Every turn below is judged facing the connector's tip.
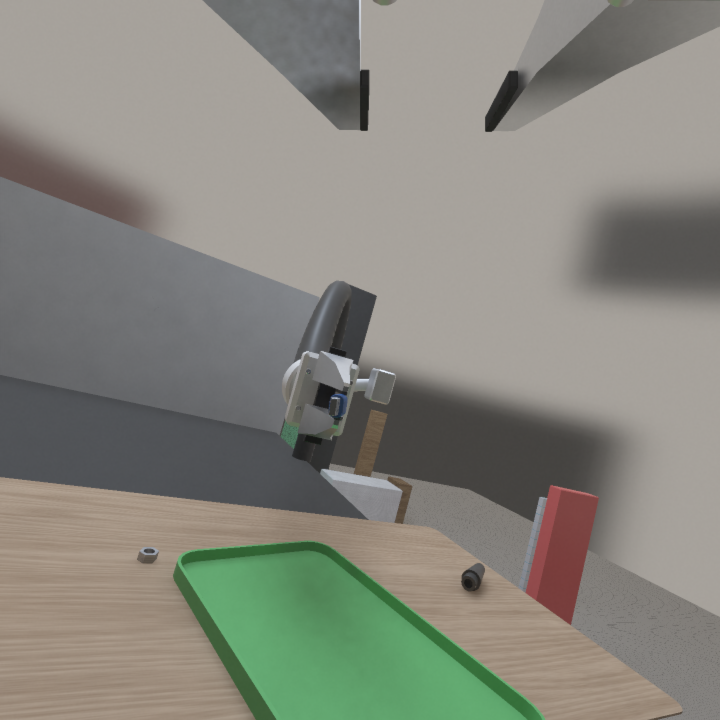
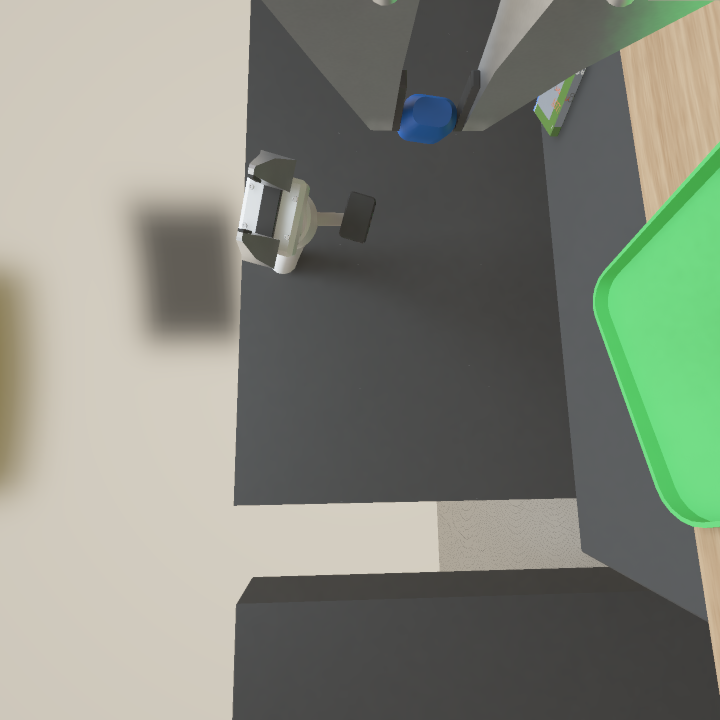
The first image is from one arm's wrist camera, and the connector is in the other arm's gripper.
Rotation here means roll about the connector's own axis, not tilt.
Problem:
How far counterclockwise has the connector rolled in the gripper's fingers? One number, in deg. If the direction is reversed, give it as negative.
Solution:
6.8
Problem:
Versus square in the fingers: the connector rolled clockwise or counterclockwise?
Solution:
counterclockwise
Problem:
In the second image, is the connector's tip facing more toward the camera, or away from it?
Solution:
away
